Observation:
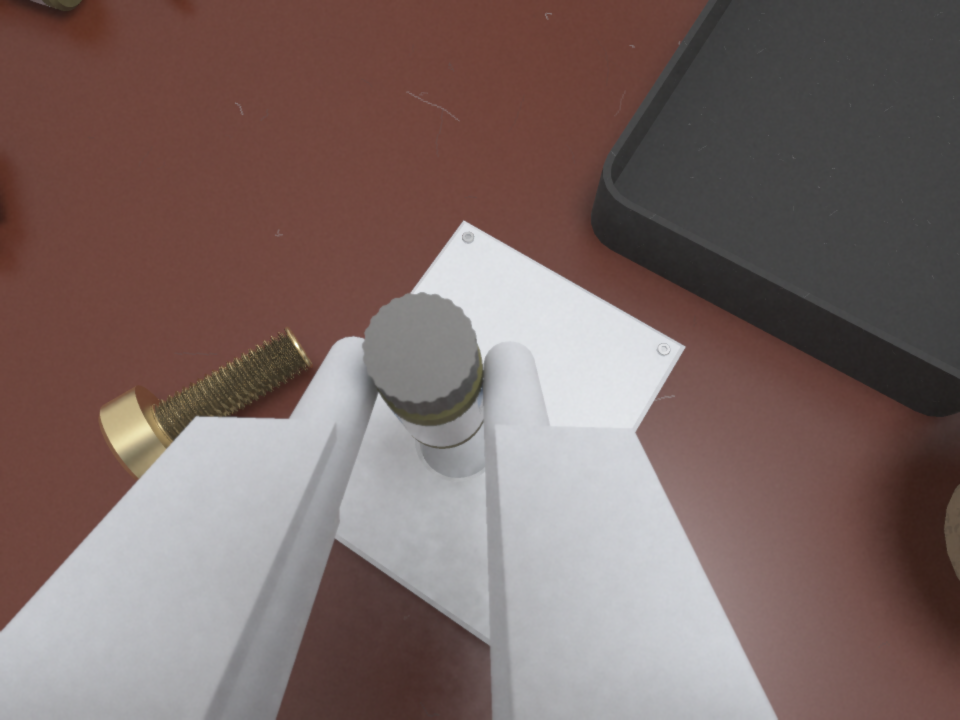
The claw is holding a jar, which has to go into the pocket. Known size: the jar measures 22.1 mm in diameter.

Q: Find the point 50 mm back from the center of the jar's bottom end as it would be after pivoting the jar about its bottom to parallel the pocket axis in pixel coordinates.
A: (427, 339)

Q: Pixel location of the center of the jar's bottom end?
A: (444, 407)

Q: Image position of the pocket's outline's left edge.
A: (419, 438)

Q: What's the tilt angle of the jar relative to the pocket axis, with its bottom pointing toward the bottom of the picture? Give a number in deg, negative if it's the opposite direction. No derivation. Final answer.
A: -3

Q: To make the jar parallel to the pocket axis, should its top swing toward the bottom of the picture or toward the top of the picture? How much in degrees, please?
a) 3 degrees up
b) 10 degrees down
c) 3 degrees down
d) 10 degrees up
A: a

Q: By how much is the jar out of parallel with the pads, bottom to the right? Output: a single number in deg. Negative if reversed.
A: 3

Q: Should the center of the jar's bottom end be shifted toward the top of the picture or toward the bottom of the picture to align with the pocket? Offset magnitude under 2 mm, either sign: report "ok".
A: ok

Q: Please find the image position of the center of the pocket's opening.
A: (458, 438)

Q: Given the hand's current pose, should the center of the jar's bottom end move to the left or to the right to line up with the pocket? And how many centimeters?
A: right, 0.19 cm

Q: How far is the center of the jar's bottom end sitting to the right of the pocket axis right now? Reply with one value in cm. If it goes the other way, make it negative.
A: -0.19

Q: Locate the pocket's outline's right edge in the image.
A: (496, 438)

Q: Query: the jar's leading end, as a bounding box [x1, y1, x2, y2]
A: [409, 373, 479, 441]

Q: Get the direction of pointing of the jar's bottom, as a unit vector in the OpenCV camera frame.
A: [0.03, 0.26, 0.97]

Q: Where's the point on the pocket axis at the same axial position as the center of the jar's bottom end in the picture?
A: (451, 406)

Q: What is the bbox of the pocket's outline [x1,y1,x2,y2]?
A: [419, 400, 496, 477]

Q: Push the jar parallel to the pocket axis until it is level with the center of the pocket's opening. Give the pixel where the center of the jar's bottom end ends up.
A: (451, 438)
